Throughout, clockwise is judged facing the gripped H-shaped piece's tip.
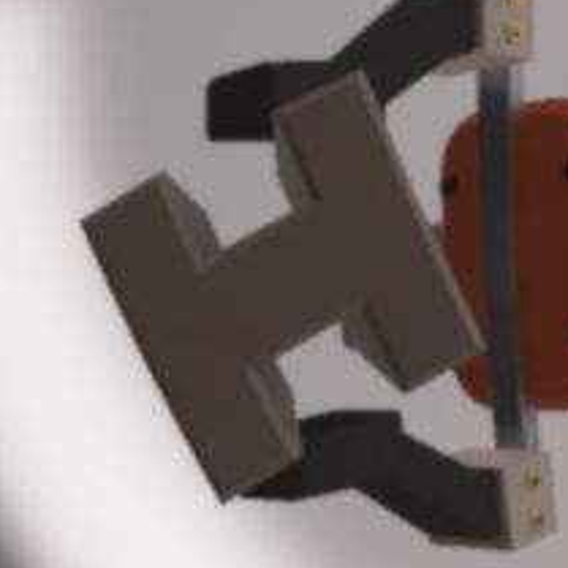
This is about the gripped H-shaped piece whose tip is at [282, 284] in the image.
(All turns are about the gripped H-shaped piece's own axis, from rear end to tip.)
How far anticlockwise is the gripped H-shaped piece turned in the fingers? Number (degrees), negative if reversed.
22
